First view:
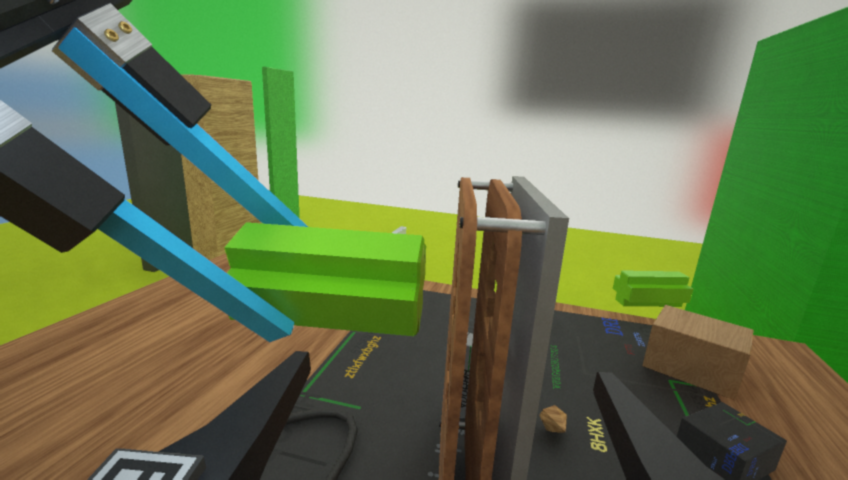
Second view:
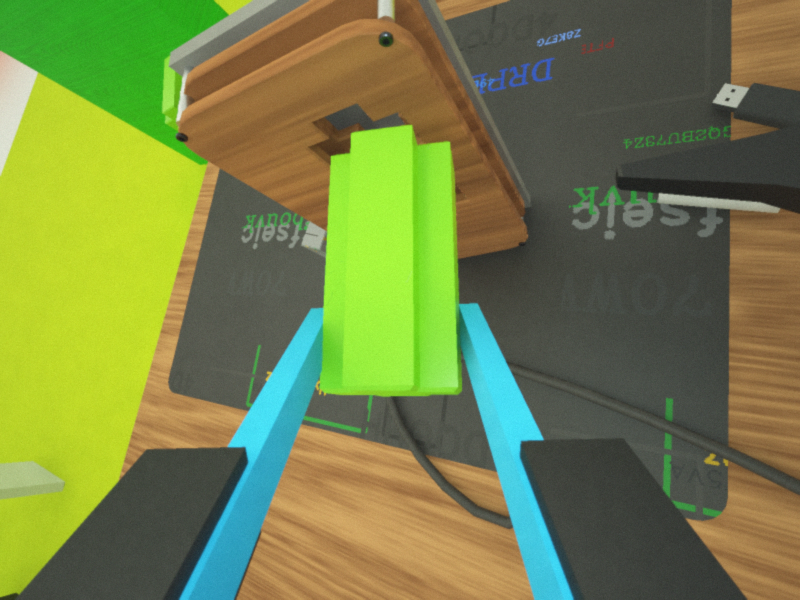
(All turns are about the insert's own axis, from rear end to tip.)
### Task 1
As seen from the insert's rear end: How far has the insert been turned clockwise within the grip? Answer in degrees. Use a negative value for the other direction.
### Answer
-9.8
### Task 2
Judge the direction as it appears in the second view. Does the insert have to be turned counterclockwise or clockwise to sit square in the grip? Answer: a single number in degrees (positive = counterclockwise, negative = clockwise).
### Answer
-9.8
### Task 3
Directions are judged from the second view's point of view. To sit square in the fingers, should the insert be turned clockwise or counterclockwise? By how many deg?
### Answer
Clockwise, 9.8°
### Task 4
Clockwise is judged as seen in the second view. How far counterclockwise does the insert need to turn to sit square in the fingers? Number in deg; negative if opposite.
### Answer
-9.8
